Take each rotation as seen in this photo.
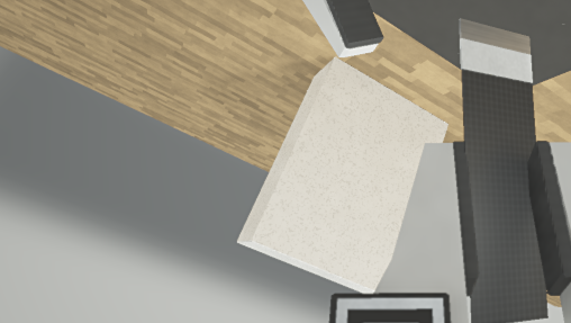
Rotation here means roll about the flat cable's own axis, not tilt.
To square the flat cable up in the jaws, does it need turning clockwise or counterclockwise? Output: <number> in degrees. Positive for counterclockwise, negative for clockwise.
30.1
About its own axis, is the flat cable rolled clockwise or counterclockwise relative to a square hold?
Clockwise
